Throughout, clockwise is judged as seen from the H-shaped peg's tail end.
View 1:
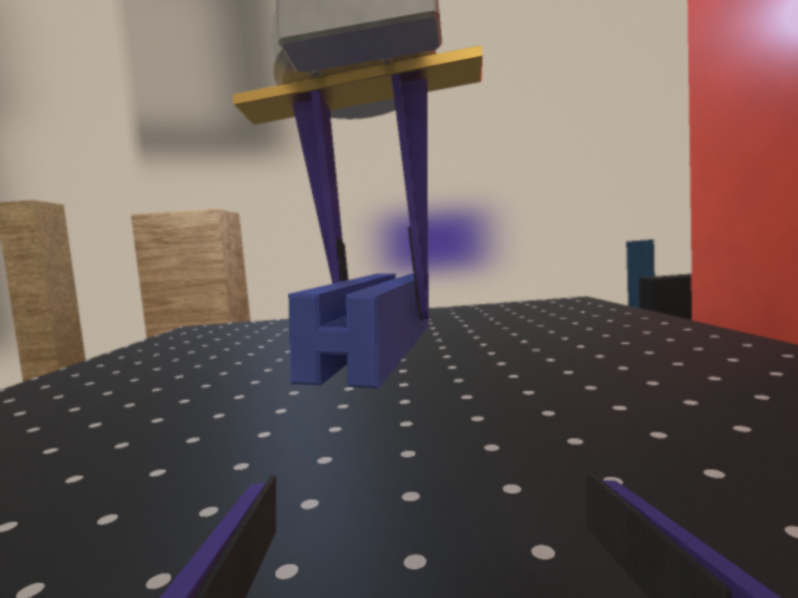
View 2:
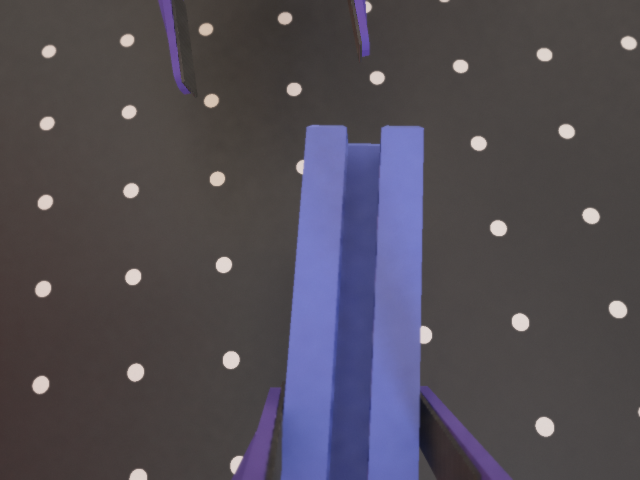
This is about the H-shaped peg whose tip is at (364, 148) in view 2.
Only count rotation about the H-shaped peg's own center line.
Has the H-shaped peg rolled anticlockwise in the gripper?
Yes
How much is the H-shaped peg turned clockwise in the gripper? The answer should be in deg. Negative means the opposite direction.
-8
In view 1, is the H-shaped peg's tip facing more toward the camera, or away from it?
Toward
